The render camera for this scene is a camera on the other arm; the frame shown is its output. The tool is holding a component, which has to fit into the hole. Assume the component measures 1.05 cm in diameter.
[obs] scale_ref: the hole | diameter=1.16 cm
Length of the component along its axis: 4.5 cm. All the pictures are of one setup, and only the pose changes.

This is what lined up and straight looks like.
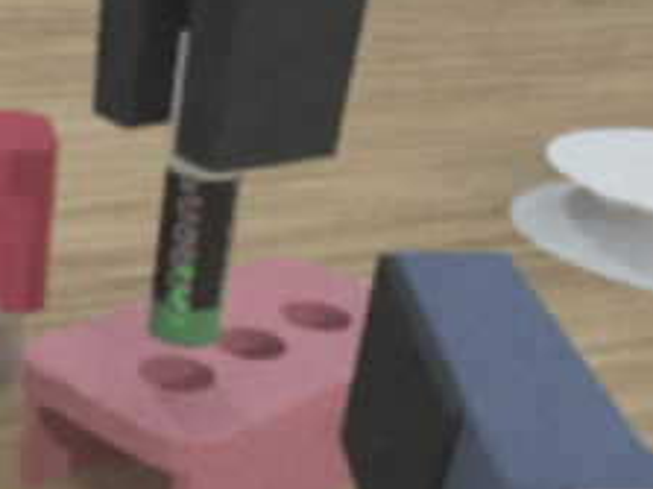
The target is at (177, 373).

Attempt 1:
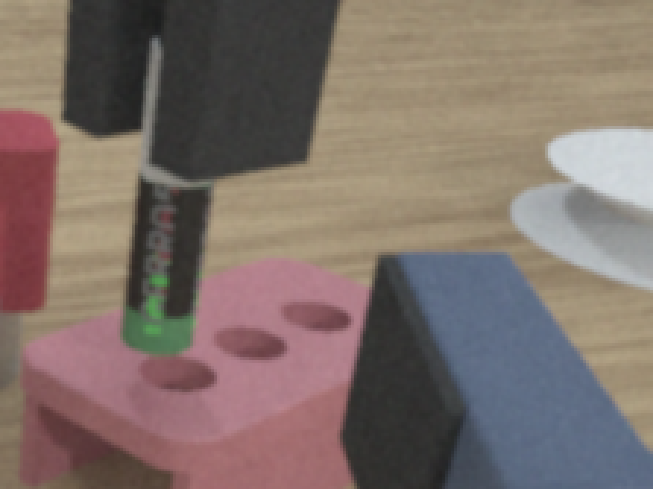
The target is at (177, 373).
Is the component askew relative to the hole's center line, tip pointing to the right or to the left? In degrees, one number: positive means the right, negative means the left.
0

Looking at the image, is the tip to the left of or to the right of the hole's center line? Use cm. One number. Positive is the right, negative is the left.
-0.36

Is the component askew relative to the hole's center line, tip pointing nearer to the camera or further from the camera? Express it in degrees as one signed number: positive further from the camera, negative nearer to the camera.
0

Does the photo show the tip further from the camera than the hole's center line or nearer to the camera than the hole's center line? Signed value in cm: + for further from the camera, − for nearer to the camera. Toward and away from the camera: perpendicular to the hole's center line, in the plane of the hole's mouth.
-0.21

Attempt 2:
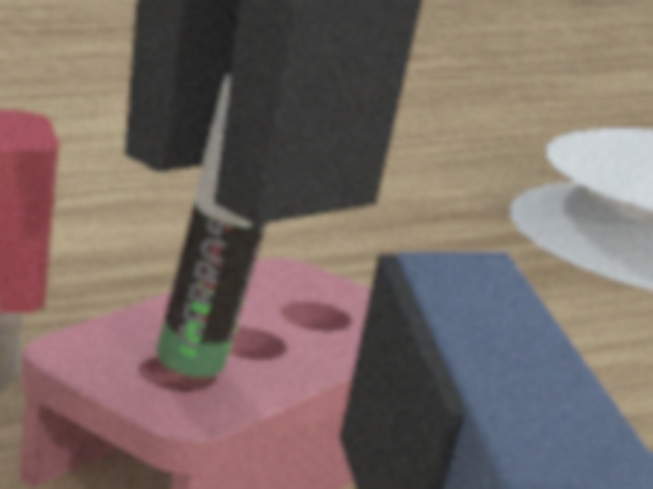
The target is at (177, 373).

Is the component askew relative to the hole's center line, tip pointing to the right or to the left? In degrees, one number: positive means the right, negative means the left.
-6

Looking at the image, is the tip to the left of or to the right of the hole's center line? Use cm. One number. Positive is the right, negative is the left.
+0.16

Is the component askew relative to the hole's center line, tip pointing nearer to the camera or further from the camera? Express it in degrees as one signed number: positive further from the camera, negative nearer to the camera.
+7

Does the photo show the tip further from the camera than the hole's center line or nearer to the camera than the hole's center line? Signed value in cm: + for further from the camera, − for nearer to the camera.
+0.14

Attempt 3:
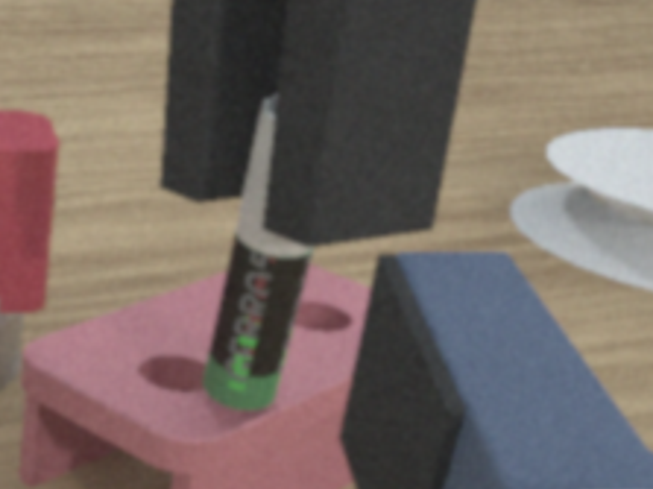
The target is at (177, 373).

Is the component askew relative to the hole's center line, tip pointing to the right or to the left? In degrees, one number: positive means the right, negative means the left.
-4

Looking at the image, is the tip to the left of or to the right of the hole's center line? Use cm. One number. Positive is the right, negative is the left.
+0.90

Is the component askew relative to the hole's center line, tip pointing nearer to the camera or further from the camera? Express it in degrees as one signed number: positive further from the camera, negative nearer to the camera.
+9

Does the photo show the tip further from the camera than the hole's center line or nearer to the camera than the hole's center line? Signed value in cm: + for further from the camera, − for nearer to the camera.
-0.53
